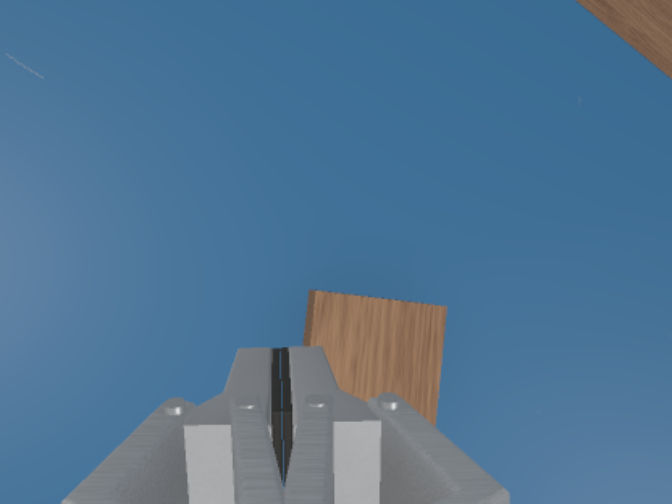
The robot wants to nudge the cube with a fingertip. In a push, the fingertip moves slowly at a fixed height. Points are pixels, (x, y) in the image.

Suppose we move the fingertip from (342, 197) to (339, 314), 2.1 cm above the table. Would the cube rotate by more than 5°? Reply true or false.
true
